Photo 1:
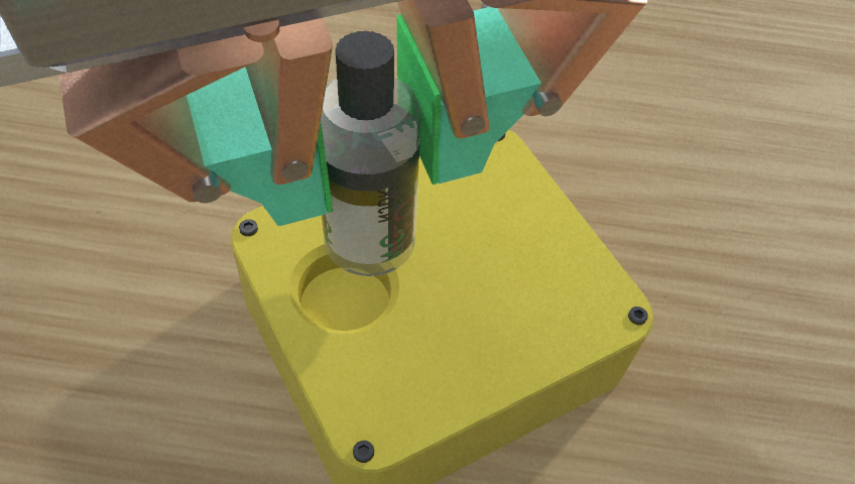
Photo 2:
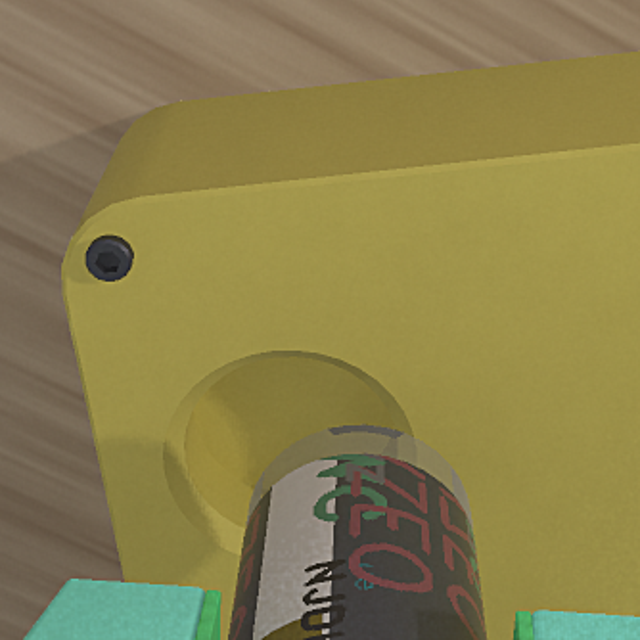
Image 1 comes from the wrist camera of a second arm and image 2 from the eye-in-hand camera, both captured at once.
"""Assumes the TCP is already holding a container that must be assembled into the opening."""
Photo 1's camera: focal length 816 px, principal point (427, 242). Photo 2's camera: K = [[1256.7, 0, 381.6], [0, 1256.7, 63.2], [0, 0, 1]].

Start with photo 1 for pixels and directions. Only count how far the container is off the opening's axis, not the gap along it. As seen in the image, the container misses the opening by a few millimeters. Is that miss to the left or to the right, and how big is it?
To the right, 6.0 mm
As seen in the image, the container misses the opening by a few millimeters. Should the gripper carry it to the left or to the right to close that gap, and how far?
To the left, 6.0 mm
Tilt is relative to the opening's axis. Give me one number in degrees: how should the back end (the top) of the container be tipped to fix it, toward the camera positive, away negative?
+2.6°
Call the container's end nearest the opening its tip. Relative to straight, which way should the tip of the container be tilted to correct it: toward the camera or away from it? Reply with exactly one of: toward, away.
away
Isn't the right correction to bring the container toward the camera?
Yes
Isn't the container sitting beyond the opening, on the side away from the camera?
Yes
